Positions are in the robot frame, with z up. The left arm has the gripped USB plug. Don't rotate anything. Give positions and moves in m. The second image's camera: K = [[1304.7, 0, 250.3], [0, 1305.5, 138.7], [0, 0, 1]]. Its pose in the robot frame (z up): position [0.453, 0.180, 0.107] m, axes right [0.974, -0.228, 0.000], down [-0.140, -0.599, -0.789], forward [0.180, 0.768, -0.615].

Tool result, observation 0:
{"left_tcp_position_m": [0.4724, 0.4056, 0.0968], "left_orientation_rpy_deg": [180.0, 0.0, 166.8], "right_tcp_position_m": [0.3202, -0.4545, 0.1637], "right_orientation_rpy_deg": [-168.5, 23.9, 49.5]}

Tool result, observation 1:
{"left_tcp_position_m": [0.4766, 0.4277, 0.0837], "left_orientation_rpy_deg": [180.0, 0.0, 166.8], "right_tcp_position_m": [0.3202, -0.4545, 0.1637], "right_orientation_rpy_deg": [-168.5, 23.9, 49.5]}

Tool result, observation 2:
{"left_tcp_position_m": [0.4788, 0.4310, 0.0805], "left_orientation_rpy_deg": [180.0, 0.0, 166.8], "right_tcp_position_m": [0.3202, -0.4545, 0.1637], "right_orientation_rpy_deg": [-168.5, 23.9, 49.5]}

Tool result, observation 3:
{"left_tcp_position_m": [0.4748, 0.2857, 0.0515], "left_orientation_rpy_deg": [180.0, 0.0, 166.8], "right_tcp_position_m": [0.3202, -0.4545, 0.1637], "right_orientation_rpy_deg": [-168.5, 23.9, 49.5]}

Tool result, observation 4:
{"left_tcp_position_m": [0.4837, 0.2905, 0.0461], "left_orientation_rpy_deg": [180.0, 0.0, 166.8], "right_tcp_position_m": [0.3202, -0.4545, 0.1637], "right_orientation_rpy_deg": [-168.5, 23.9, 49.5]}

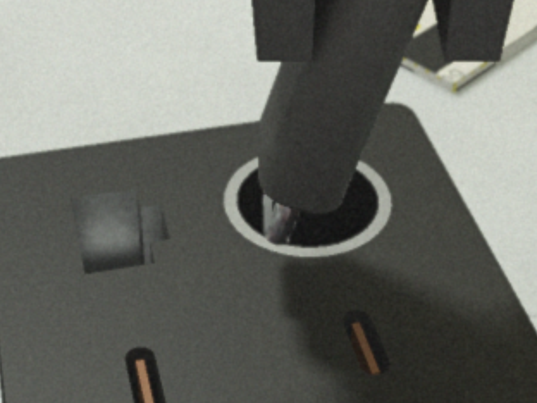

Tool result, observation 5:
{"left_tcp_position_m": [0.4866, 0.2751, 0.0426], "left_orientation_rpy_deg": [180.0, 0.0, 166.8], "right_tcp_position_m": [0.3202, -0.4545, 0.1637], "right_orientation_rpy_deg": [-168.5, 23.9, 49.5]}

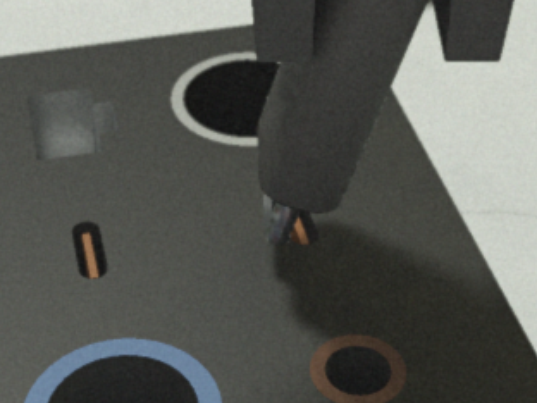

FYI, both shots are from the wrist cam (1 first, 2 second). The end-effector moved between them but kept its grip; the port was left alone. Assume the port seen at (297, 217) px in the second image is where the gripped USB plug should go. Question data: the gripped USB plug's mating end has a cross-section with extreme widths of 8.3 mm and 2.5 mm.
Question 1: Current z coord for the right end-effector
0.1637 m
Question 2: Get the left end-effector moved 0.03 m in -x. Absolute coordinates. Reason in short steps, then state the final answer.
Now at [0.4866, 0.2751, 0.0426]
Move by [-0.0300, 0.0000, 0.0000]
x: 0.4866 - 0.0300 = 0.4566
y: 0.2751 + 0.0000 = 0.2751
z: 0.0426 + 0.0000 = 0.0426
So: [0.4566, 0.2751, 0.0426]
